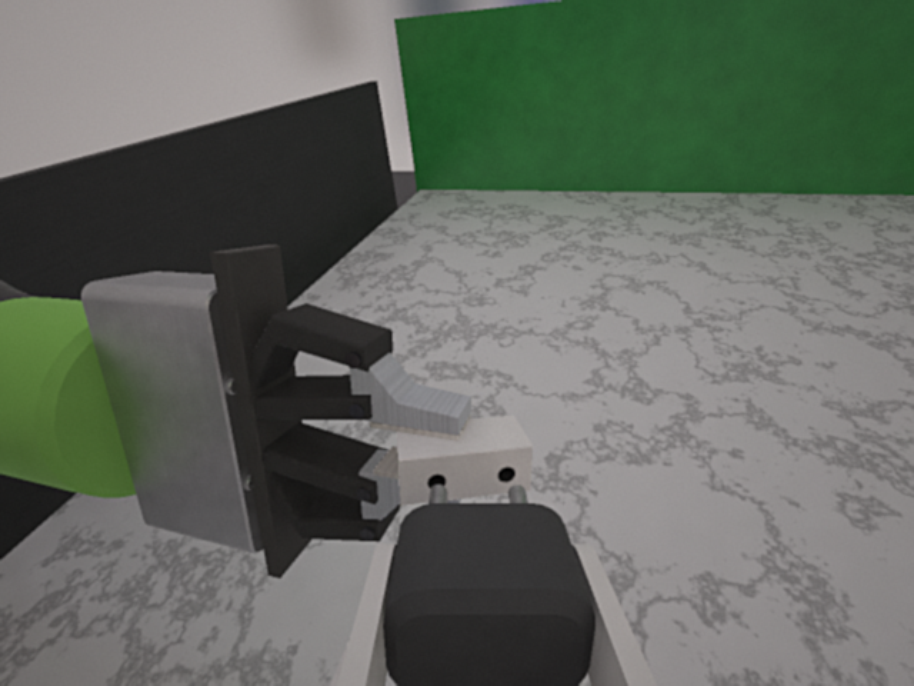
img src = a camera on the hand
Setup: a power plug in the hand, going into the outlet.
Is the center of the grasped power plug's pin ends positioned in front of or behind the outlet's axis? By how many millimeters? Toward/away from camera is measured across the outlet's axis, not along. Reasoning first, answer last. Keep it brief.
Tip at (477, 491), outlet at (472, 478)
Gap along the axis ≈ 9.1 mm
Pushed straight in, it lands at (470, 469)
Its miss has a component of 9.5 px toward the viewer
Scale that way ≈ 3.14 px/mm
Offset = 9.5 / 3.14 = 3.0 mm
=> 3.0 mm in front
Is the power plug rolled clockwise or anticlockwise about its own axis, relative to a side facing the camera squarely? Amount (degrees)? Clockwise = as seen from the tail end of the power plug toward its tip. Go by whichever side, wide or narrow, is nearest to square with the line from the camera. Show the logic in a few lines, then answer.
Across its tip, its midline runs from (430, 491) to (525, 491)
Square to the camera, that would run from (430, 494) to (525, 488)
So it's rolled about 4° clockwise
=> 4° clockwise
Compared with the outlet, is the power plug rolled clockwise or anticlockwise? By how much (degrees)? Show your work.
Across its tip, its midline runs from (430, 491) to (525, 491)
Matched to the outlet, that would run from (430, 491) to (525, 491)
So it's rolled about 0°
=> 0°
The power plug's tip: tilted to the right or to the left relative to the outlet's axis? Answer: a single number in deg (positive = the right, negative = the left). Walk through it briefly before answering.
Tip at (477, 491)
30 mm back along its center line: (485, 601)
If it were straight, that would be at (514, 598)
The difference has a component of 28.3 px to the left
At about 5.67 px/mm, that's 28.3 / 5.67 = 5.0 mm
Its tail end leans asin(5.0 / 30) = 10° that way, so its tip points to the right
=> 10
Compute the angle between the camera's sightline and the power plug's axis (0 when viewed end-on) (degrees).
38
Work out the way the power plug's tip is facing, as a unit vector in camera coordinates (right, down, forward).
[0.00, -0.32, 0.95]
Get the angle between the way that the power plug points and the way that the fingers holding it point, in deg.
0
